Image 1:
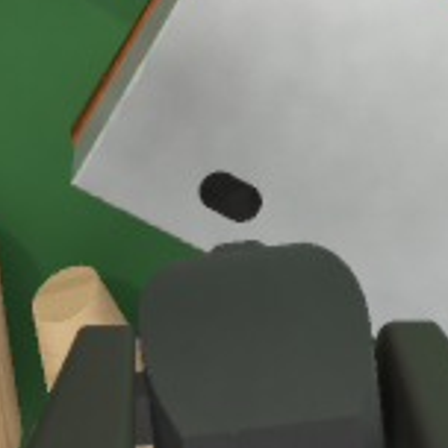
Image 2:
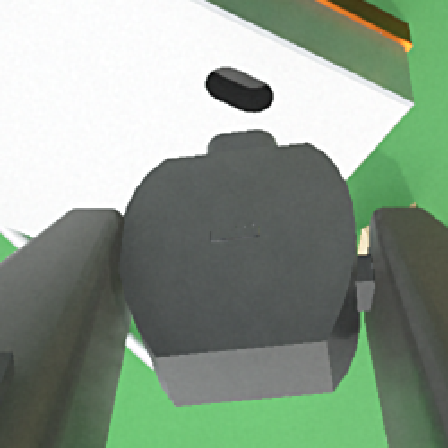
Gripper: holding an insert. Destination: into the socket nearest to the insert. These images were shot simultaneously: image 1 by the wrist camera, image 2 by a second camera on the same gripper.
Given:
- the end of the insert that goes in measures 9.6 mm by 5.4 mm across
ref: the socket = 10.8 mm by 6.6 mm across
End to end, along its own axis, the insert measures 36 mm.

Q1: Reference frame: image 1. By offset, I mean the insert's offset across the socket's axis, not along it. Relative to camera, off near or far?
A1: Far

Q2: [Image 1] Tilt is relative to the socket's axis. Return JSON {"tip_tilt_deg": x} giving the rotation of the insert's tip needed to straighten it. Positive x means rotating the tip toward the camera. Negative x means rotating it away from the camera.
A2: {"tip_tilt_deg": 3}

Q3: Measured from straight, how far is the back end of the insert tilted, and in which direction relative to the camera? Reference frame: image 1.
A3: 3°, toward the camera

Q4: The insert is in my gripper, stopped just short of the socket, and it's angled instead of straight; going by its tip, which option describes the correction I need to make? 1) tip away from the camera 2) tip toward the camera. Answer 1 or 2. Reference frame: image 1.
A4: 2

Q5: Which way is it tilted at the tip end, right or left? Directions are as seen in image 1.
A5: right

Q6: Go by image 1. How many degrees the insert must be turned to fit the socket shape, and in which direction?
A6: 37° clockwise

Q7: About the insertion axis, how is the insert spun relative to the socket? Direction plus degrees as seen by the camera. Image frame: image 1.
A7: CCW 37°

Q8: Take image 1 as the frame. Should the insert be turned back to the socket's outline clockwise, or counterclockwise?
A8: clockwise

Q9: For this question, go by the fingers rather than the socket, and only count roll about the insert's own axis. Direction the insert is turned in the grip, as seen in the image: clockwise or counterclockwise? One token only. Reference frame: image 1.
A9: counterclockwise

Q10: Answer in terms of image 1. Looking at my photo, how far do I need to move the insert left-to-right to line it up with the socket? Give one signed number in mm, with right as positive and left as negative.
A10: +1 mm

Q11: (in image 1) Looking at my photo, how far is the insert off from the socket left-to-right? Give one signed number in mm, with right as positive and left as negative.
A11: -1 mm
